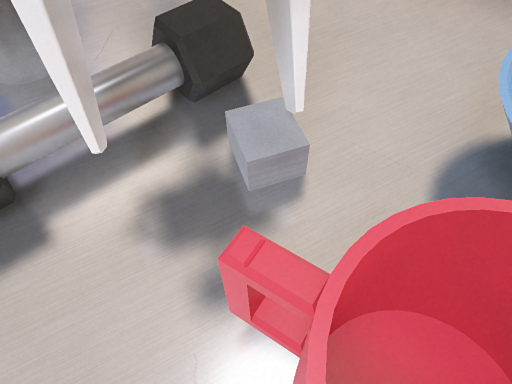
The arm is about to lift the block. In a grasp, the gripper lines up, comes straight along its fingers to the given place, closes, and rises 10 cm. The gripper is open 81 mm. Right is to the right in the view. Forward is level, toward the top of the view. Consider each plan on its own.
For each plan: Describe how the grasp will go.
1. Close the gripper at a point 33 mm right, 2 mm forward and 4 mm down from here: The fingers miss it, and close on air.
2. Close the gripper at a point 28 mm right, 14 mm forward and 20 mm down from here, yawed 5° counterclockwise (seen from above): It's held firmly, and lifts cleanly.
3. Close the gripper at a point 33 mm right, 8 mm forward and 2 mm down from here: The fingers miss it, and close on air.
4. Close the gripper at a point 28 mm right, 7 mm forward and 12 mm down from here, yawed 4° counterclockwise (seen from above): It's held firmly, and lifts cleanly.
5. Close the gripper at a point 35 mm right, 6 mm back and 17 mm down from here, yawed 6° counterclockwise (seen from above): It's held firmly, and lifts cleanly.
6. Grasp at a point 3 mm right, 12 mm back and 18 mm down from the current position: A finger hits the block on the way in.
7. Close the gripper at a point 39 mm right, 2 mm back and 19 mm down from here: It's held firmly, and lifts cleanly.
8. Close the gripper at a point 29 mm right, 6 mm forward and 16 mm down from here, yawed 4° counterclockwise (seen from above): It's held firmly, and lifts cleanly.
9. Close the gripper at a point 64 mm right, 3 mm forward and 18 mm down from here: A finger hits the block on the way in.
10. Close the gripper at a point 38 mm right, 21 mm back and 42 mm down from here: A finger hits the table on the way in.
